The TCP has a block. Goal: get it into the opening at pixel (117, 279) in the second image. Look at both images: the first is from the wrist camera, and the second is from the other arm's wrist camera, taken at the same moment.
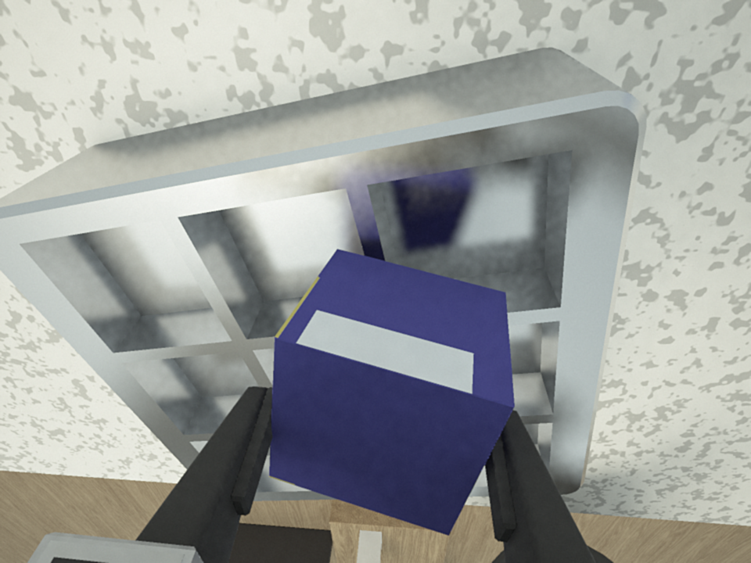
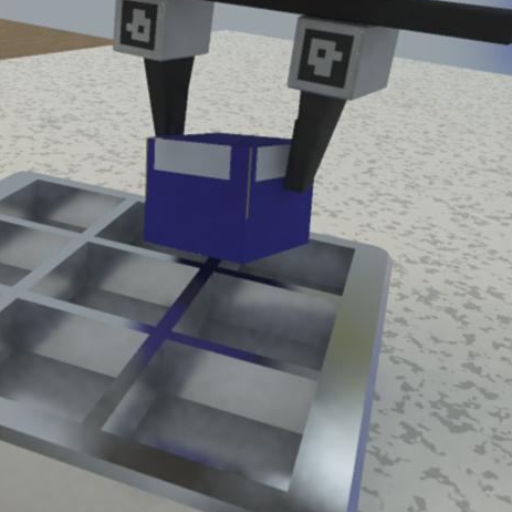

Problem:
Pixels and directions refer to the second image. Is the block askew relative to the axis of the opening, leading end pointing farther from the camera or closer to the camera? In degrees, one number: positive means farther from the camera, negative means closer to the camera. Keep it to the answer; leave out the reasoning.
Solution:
-11
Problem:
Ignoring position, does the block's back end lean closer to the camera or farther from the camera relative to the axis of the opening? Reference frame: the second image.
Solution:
Farther
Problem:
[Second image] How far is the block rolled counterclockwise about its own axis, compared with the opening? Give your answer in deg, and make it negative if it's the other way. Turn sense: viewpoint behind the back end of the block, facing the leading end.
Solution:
-21
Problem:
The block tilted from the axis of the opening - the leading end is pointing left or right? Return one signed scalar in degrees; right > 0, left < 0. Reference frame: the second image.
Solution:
+4
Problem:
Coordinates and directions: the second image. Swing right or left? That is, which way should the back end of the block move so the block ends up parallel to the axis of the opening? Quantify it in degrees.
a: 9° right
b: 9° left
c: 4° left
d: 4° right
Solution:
d
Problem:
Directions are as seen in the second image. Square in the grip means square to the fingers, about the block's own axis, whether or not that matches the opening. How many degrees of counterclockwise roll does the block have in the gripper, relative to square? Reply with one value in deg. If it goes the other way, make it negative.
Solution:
-7
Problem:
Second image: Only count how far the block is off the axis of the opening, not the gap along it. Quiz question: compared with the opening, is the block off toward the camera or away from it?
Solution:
Away from it
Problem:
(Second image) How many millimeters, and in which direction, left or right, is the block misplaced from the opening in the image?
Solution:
30.3 mm, right
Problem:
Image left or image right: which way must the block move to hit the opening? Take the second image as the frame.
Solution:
Image left
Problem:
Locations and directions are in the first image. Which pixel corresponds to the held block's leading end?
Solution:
(402, 335)
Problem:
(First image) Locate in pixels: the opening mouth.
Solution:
(336, 388)
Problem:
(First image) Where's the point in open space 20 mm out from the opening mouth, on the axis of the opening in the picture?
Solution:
(324, 454)
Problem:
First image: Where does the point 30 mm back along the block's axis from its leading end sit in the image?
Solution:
(372, 444)
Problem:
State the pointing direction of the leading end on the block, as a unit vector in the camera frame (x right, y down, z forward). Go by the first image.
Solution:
[0.22, -0.49, 0.84]
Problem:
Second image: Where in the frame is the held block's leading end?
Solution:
(227, 242)
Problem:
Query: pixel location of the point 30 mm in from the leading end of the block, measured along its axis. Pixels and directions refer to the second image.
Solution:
(232, 141)
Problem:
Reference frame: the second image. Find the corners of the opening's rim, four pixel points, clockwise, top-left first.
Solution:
(25, 290), (87, 241), (200, 268), (155, 326)
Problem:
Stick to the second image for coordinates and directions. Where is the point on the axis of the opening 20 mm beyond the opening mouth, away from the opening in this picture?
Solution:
(122, 213)
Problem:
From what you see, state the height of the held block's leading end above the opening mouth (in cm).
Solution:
0.70 cm
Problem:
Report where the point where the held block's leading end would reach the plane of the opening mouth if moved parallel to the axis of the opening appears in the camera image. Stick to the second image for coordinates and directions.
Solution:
(224, 263)
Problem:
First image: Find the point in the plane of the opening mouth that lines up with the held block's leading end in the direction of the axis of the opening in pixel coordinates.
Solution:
(403, 314)
